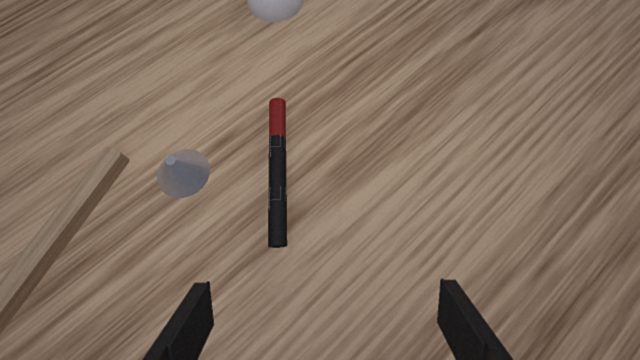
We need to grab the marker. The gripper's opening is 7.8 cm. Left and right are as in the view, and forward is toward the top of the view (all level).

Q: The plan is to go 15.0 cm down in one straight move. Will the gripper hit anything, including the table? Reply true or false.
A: false
